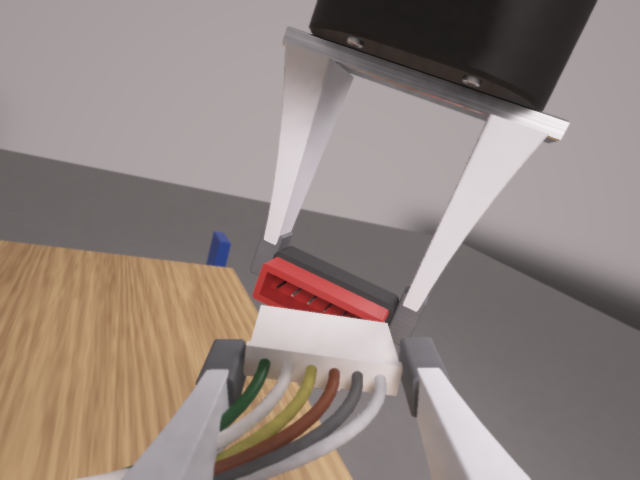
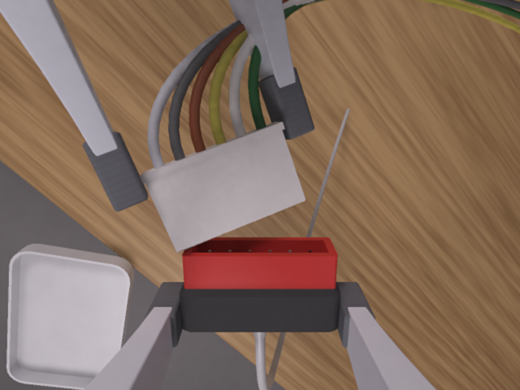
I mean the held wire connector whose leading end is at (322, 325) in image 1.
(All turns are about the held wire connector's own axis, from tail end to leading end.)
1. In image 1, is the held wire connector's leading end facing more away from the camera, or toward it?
away

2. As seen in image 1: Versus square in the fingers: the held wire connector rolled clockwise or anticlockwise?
clockwise

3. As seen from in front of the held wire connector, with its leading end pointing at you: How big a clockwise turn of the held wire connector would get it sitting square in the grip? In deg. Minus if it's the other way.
9.6

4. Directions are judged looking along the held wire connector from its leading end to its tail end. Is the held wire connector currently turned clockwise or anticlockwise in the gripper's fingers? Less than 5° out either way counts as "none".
anticlockwise
